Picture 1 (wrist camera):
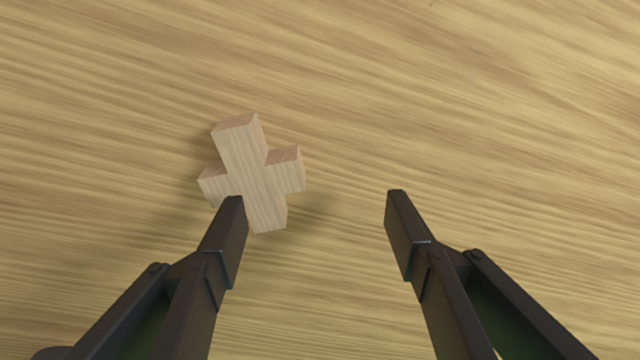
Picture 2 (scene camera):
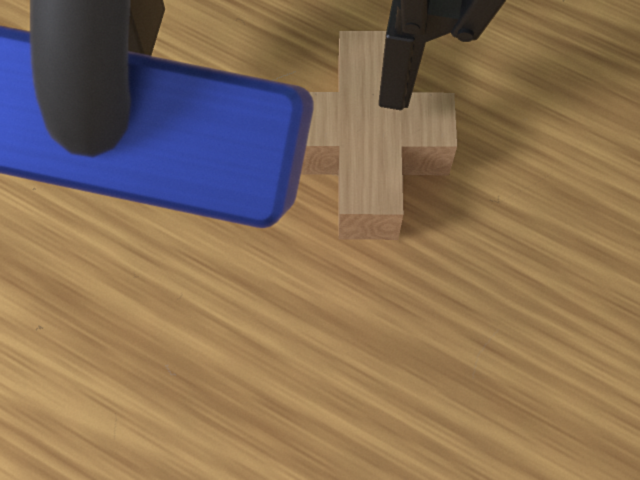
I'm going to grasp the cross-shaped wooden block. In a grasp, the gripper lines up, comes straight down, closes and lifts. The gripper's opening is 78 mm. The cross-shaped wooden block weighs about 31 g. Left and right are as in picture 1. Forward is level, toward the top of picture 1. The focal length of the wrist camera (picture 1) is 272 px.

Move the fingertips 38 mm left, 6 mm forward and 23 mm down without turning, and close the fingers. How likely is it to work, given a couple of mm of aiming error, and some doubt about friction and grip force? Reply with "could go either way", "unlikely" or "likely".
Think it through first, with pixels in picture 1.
Open fingertips: (190, 183) and (317, 178)
Their height above the table: 12 mm
Way in: clear.
The fingers overlap it by 10 mm from their tips.
Width at the pads: 60 mm
Once gripped, the pads press on it head-on.
Weight: about 31 g
Center of mass: (255, 175), 3 mm horizontally from the middle of where it's gripped
The pads can hold that.
Answer: likely

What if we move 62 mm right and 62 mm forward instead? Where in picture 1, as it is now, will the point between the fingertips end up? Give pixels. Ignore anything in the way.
(451, 97)

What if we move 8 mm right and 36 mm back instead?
(329, 256)
